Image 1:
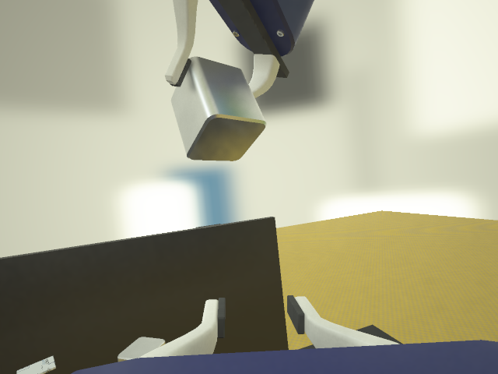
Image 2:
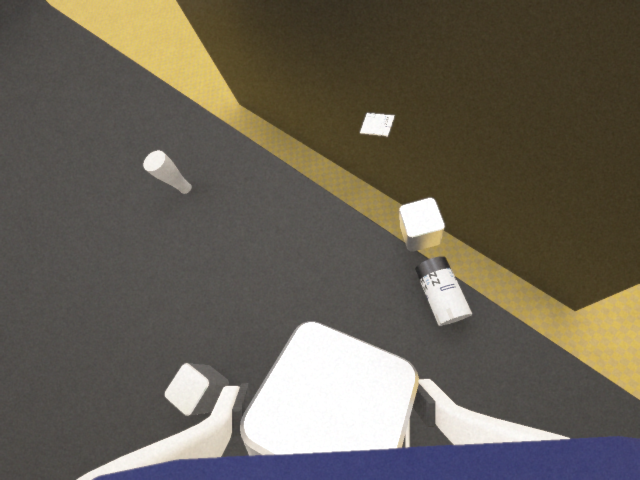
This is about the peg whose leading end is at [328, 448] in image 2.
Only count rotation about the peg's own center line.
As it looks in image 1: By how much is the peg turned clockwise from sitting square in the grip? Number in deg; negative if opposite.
-29.0
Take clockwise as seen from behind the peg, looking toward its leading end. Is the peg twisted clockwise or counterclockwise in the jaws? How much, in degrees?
Clockwise, 29.0°
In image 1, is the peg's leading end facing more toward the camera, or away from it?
Toward
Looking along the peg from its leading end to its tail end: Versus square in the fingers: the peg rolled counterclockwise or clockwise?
Counterclockwise
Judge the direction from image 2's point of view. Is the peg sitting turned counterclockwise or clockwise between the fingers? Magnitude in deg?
Clockwise, 29.0°
